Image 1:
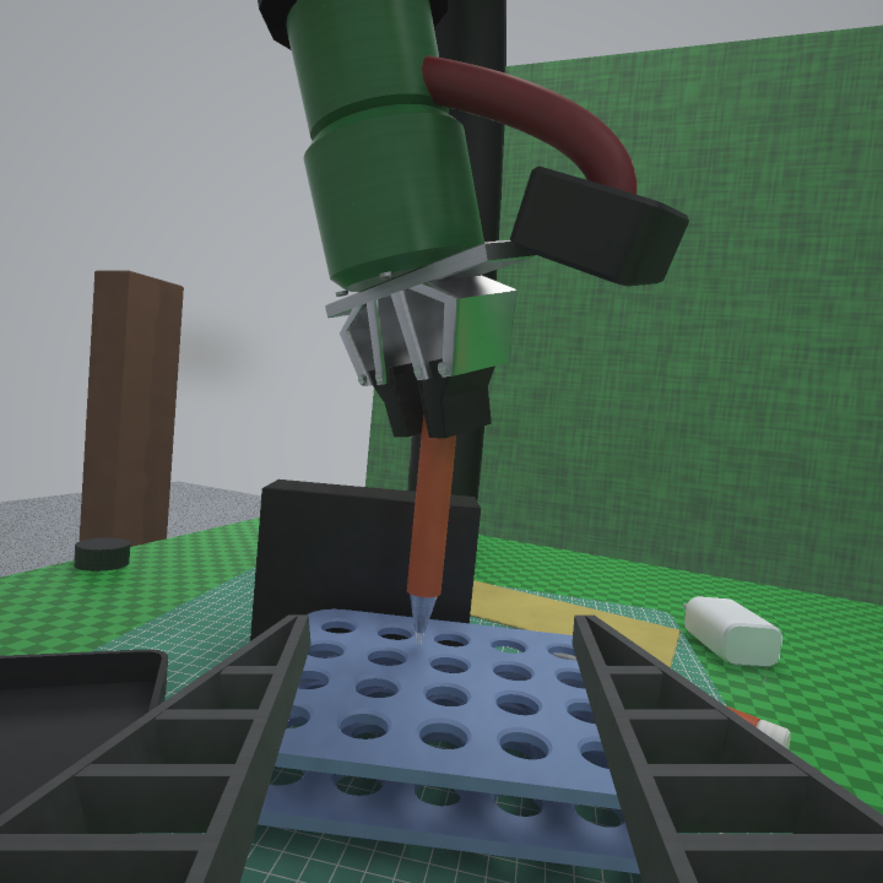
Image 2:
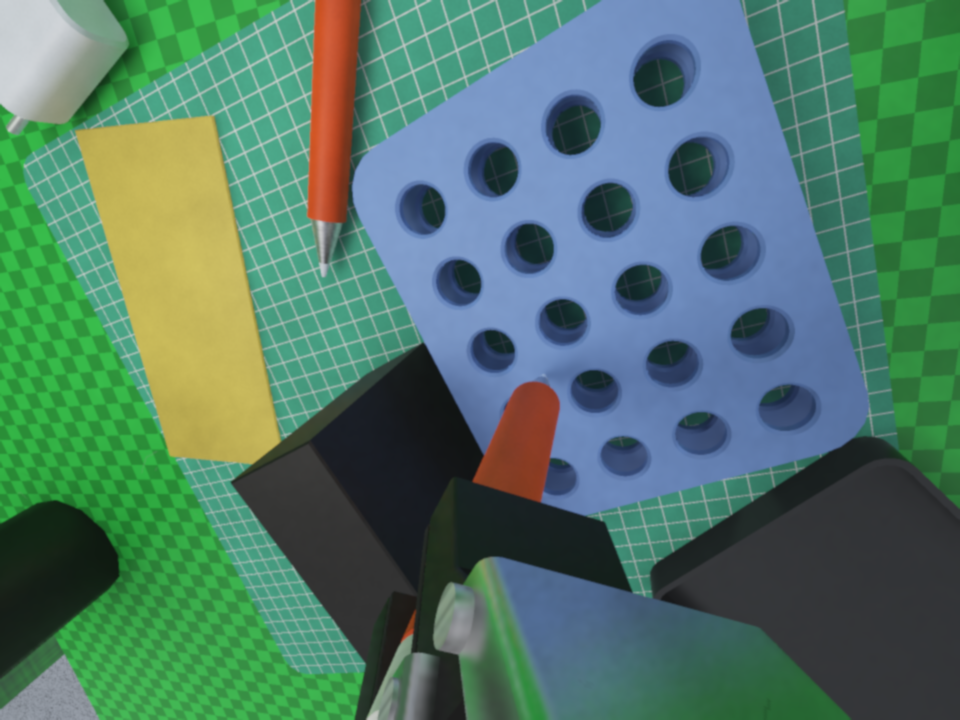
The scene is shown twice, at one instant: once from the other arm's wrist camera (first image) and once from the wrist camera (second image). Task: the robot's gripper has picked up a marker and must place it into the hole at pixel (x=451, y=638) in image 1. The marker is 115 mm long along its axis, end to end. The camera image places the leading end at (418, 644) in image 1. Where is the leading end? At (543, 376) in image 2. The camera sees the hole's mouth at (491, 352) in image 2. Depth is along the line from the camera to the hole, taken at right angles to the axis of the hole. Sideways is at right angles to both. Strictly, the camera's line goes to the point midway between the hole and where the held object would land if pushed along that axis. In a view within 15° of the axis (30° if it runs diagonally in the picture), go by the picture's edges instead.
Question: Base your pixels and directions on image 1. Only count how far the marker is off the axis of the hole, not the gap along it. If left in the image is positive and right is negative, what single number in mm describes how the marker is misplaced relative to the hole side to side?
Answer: +14 mm
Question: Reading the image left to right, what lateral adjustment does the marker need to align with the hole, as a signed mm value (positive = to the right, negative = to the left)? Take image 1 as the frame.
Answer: +14 mm
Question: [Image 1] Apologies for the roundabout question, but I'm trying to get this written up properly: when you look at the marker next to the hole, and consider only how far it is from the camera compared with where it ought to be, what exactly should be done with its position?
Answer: Move it farther from the camera
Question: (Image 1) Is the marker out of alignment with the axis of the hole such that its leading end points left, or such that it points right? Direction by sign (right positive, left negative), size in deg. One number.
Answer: 0.0
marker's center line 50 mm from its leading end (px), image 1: (430, 525)
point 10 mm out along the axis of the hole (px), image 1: (453, 615)
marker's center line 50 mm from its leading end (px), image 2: (518, 454)
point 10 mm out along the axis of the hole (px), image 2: (485, 363)
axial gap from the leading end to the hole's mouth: 1 mm
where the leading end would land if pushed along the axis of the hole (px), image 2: (544, 375)
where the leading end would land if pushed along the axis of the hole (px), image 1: (418, 646)
